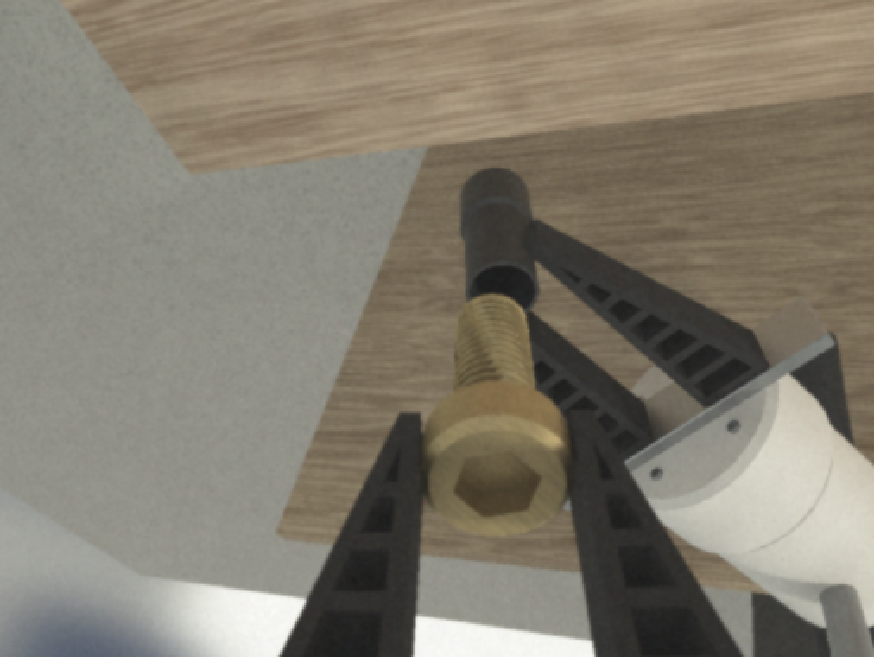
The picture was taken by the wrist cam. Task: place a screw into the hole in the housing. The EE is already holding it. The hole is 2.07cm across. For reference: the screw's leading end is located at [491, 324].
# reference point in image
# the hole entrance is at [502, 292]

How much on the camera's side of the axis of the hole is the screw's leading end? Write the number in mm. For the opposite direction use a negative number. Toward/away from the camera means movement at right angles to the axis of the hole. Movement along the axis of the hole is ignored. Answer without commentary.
+10.1
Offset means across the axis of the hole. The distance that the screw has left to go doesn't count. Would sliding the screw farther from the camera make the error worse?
No
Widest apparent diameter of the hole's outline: 65 px
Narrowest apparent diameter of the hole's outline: 52 px
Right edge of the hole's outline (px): [535, 289]
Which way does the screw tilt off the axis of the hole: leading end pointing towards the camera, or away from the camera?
Away
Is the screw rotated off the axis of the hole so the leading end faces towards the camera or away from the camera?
Away
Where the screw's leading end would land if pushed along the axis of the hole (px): [488, 266]
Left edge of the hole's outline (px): [469, 294]
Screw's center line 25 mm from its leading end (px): [493, 375]
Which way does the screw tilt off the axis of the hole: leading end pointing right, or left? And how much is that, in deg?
1° right
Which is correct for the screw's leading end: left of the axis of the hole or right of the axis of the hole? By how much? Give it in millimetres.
3.8 mm left
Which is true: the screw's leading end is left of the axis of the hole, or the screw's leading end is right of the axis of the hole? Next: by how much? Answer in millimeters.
3.8 mm left
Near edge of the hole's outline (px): [500, 265]
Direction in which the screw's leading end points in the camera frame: [0.01, -0.43, 0.90]
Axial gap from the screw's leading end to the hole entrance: 28.0 mm
